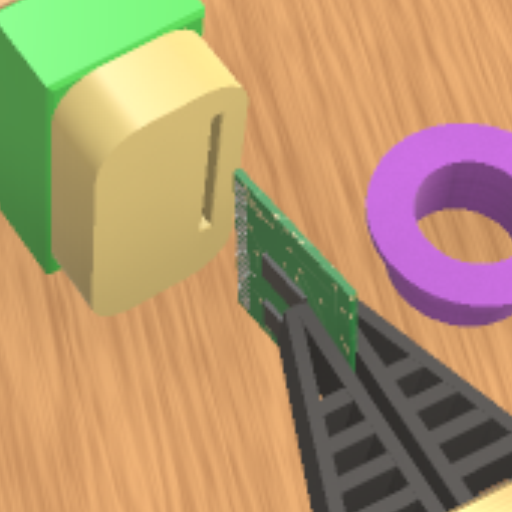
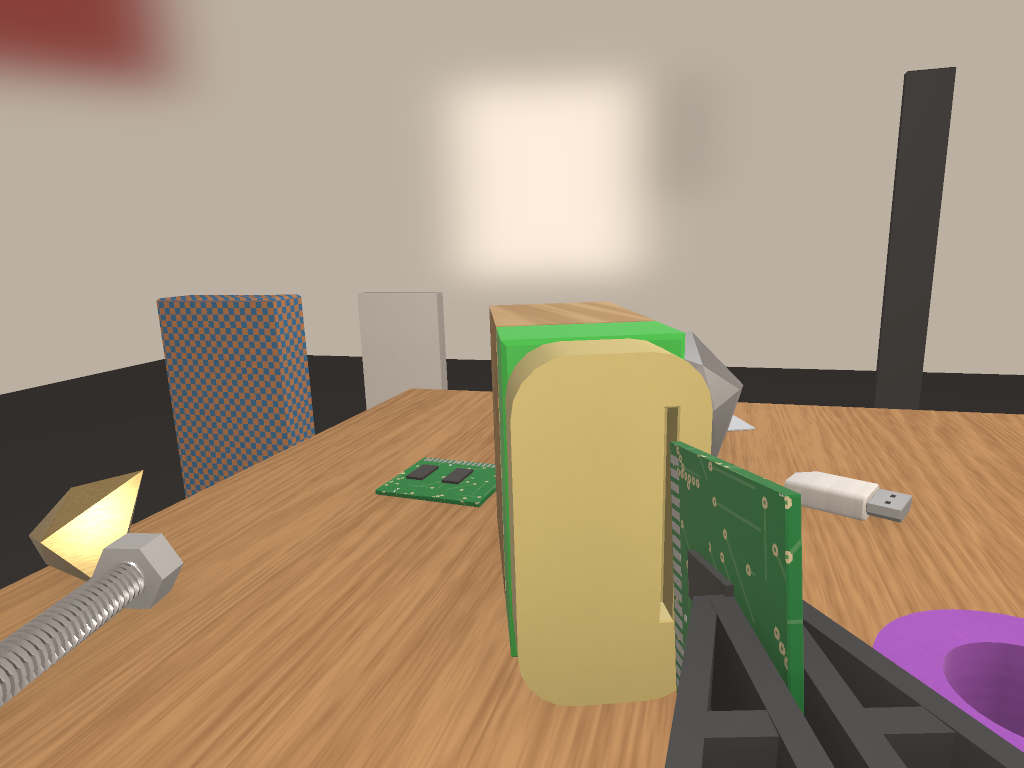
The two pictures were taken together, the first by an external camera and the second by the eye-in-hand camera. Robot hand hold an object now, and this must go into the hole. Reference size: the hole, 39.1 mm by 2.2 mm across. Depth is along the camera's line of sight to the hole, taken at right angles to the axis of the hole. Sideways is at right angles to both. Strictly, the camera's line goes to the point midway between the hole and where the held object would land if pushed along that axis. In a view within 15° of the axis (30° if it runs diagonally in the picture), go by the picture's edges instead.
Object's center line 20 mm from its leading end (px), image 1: (301, 305)
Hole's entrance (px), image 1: (211, 174)
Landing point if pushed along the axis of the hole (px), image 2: (652, 529)
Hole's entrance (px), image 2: (669, 518)
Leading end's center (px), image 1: (238, 236)
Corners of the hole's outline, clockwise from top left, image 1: (212, 118), (222, 113), (210, 225), (201, 230)
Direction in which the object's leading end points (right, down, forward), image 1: [-0.54, -0.57, 0.62]
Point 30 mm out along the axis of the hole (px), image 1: (303, 290)
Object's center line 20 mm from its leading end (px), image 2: (731, 624)
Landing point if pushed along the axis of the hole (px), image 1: (198, 185)
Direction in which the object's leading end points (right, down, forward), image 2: [-0.07, -0.05, 1.00]
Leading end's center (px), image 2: (677, 567)
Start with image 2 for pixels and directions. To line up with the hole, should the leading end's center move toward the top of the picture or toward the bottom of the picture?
Up
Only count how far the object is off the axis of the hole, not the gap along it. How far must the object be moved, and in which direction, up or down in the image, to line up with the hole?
2 mm up
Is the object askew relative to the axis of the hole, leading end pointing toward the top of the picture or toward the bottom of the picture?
Down
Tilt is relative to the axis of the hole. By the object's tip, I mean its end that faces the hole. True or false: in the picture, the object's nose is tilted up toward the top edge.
False
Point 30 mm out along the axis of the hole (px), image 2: (742, 619)
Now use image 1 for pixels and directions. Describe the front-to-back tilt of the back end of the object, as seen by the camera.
Leaning toward the camera
